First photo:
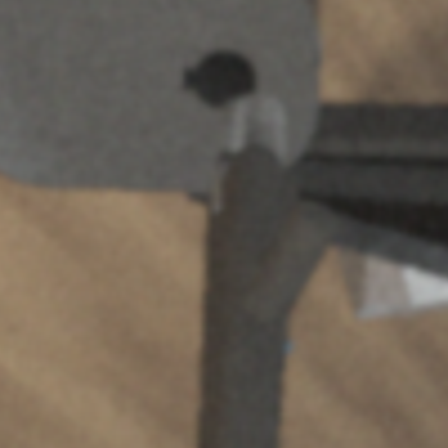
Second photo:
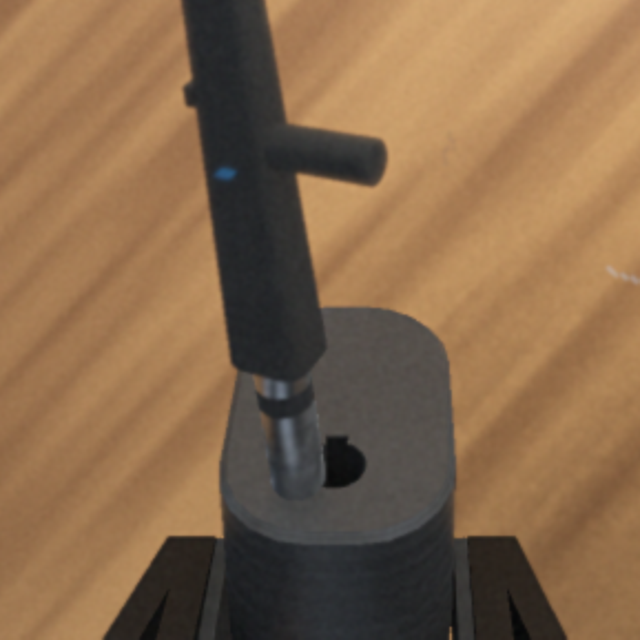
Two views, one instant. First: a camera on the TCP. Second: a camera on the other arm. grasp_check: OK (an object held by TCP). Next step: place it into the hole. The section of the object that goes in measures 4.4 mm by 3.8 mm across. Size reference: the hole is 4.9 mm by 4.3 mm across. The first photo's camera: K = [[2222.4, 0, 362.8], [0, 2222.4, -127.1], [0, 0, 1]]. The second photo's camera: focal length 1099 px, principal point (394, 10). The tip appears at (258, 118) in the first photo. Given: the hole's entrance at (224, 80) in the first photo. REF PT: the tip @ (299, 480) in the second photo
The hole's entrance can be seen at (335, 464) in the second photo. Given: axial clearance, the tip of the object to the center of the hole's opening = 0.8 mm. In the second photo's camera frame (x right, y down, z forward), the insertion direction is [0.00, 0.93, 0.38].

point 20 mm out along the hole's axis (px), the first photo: (212, 204)
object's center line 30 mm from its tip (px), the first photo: (242, 371)
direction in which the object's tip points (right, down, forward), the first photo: [-0.02, -0.36, 0.93]
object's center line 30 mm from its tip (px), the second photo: (238, 95)
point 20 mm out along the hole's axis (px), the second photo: (329, 227)
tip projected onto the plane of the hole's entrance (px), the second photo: (299, 489)
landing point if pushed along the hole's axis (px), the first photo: (258, 114)
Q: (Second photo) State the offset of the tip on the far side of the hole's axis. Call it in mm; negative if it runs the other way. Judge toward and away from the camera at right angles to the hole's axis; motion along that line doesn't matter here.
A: -2.1
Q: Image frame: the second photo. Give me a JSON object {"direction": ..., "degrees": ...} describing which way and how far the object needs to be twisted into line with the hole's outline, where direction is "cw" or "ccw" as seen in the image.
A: {"direction": "ccw", "degrees": 26}
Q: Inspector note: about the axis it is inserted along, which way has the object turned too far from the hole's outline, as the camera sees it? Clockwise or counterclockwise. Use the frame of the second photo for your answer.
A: clockwise
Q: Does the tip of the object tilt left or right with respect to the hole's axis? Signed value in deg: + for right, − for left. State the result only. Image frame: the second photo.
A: 5
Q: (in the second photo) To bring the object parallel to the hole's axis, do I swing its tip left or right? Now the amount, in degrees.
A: left, 5°
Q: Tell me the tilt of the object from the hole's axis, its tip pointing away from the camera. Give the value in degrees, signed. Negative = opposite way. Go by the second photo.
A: -1
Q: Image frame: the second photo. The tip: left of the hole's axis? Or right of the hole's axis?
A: left
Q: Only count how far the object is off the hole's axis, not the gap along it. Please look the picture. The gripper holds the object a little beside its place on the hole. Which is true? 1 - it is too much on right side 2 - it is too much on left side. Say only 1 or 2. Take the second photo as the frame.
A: 2
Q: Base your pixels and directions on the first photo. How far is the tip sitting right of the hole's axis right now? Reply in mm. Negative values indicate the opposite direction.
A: 2.4
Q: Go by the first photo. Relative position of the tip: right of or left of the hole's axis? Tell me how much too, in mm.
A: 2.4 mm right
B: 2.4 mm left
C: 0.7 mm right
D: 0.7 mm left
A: A
